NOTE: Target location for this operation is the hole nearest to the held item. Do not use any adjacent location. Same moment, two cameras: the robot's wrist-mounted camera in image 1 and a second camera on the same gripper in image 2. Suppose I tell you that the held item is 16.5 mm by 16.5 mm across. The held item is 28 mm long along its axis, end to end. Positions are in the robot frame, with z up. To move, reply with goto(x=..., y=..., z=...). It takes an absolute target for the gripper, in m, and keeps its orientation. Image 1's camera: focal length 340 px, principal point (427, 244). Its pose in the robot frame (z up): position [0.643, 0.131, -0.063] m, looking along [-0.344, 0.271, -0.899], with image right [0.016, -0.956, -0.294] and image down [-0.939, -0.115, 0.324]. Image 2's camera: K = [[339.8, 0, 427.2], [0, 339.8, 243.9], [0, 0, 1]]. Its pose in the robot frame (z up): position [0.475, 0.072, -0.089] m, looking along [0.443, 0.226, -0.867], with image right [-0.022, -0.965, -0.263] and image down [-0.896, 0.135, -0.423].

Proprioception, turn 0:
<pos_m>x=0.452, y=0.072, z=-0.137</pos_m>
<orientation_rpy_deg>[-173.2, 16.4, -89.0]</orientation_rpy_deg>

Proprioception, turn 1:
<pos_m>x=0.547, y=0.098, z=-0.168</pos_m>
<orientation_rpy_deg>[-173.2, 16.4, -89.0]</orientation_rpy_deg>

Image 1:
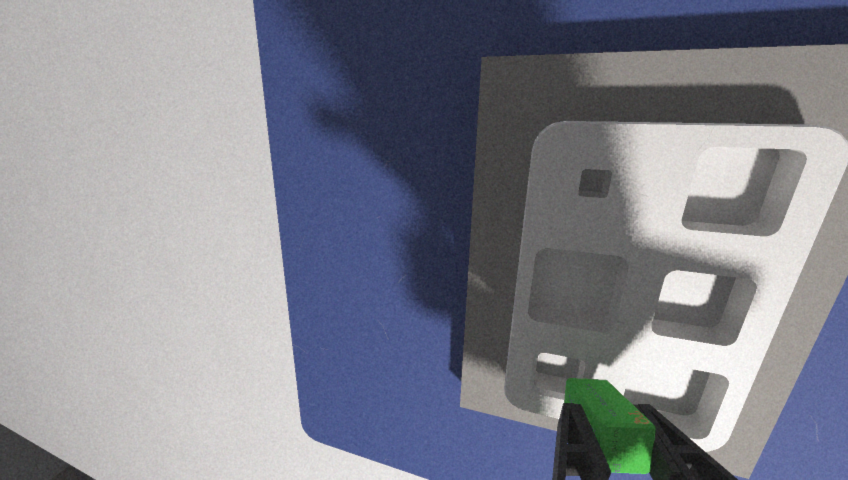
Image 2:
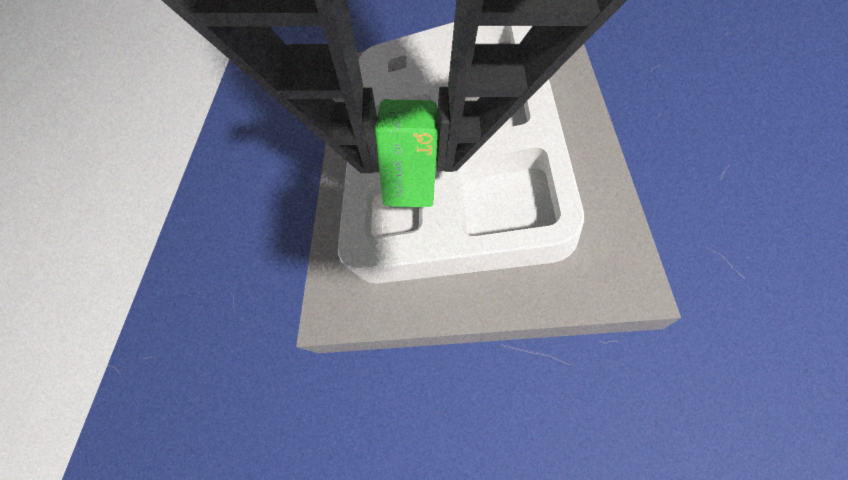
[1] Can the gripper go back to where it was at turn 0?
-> goto(x=0.452, y=0.072, z=-0.137)
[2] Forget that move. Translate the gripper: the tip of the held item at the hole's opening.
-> goto(x=0.547, y=0.107, z=-0.177)
